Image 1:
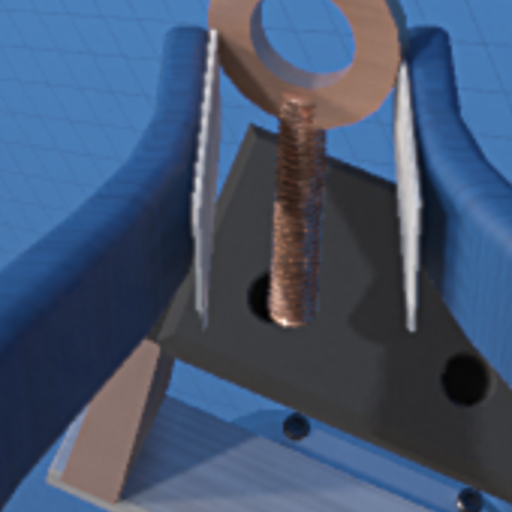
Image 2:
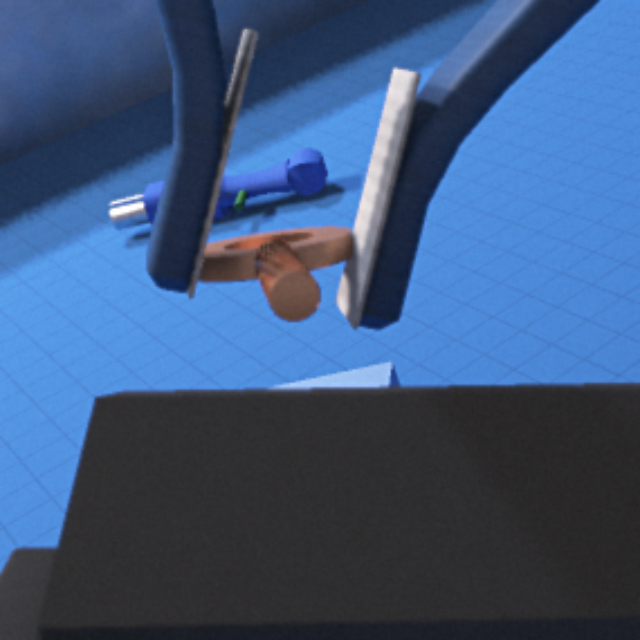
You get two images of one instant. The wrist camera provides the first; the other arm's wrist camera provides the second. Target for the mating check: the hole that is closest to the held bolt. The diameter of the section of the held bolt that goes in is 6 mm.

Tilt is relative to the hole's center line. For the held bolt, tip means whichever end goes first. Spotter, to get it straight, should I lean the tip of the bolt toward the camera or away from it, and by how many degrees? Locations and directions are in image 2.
Away from the camera, 45°

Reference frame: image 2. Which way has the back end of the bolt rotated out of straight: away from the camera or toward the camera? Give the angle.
Away from the camera, 45°

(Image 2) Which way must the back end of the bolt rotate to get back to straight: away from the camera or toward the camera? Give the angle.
Toward the camera, 45°

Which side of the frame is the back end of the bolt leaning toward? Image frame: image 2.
Left

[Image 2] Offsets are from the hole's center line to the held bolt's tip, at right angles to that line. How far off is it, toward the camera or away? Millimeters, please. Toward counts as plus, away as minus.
+3 mm

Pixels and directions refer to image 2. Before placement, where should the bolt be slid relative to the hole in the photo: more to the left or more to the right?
It should be slid more to the left.

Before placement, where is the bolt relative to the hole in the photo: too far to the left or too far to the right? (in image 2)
It's too far to the right.

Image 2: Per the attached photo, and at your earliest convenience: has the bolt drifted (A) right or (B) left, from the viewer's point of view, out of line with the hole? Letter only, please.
A
